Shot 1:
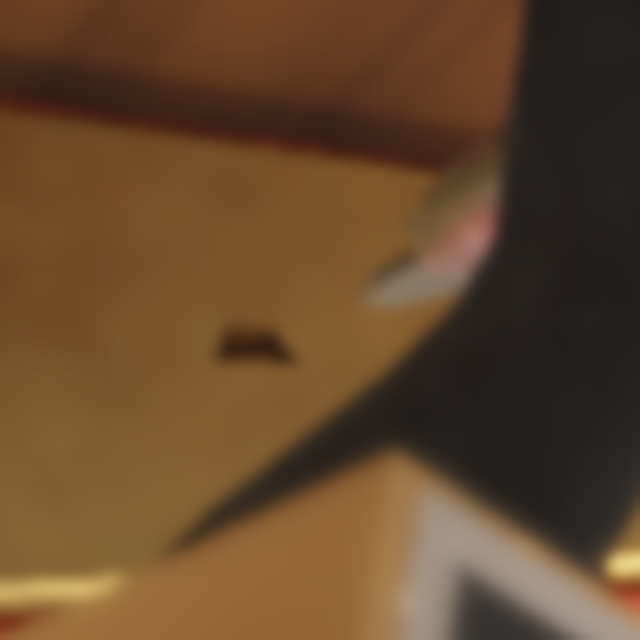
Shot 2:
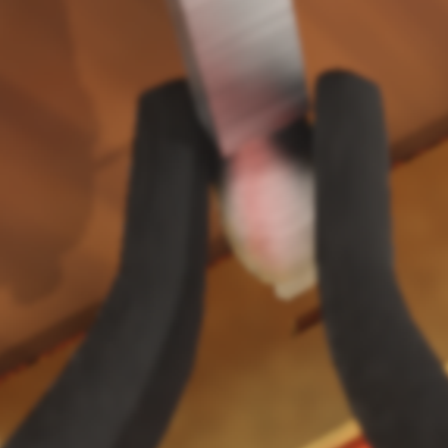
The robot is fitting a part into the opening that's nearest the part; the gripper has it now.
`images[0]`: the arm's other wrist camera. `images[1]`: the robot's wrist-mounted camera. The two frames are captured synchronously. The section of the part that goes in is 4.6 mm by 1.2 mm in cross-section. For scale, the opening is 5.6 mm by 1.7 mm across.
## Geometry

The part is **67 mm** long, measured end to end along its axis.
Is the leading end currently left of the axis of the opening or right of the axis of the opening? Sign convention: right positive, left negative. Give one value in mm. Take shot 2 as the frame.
-1
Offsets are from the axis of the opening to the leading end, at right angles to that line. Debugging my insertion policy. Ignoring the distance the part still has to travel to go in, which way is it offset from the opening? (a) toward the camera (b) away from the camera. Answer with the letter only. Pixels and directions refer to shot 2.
a
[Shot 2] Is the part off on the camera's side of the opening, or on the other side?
the camera's side
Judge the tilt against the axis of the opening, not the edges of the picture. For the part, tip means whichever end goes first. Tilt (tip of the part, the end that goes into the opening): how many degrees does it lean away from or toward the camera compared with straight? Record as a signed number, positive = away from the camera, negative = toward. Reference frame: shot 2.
-4°
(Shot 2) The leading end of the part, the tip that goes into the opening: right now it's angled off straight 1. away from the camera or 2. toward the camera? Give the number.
2
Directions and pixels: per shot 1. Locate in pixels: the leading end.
x=375, y=298
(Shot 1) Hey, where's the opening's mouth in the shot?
x=253, y=344
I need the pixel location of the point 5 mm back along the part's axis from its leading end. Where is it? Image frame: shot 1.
x=457, y=249
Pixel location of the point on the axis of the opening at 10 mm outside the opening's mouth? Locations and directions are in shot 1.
x=411, y=264
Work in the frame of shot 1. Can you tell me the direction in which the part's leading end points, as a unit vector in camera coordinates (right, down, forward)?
[-0.80, 0.45, 0.39]
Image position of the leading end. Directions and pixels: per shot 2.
x=298, y=289
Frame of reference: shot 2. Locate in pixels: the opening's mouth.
x=310, y=318
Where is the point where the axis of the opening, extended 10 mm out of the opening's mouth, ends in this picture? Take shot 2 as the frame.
x=298, y=267
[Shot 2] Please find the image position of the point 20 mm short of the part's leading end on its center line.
x=266, y=160
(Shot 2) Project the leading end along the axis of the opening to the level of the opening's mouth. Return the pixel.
x=308, y=331
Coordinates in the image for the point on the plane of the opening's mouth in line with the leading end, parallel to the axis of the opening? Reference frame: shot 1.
x=244, y=364
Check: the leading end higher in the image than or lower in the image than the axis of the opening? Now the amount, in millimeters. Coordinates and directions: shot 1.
1 mm lower
